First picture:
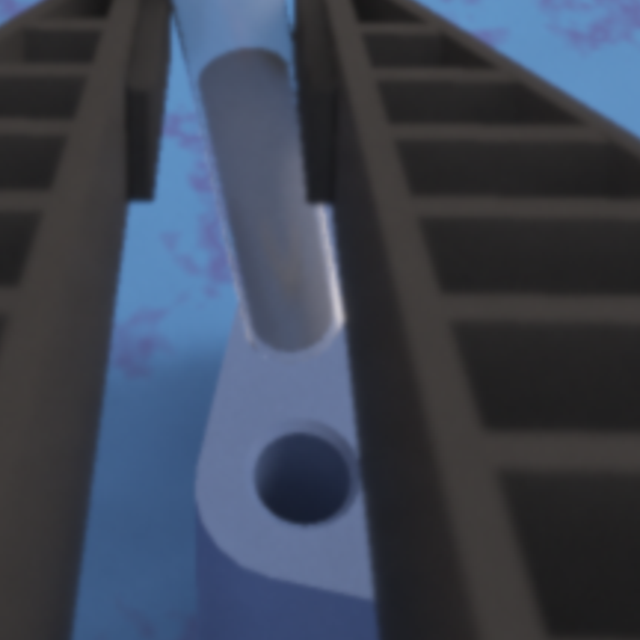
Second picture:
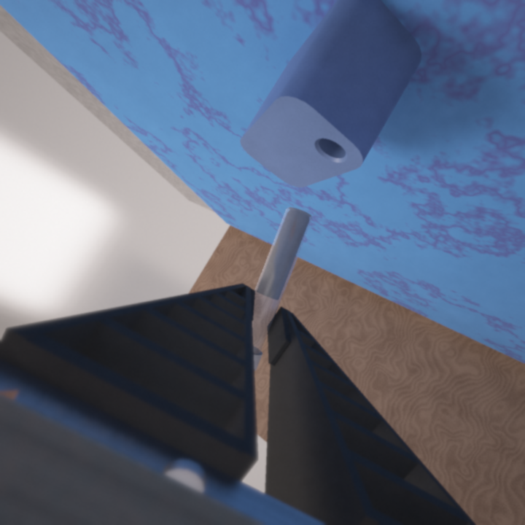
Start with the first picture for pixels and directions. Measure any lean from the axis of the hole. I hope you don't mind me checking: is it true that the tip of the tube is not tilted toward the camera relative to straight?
No
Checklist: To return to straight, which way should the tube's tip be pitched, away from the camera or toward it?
The tip should be pitched 4° away from the camera.
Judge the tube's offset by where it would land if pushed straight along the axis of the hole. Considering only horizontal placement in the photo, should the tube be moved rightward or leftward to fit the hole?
It should be moved rightward.
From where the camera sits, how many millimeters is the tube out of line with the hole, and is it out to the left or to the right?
2.0 mm, to the left
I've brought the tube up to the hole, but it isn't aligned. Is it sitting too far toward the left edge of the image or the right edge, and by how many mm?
The left edge, 2.0 mm
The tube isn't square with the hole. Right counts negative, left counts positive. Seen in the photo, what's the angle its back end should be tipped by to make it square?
-10°
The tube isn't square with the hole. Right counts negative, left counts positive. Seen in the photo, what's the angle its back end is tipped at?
10°
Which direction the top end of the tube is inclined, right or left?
It is inclined to the left.
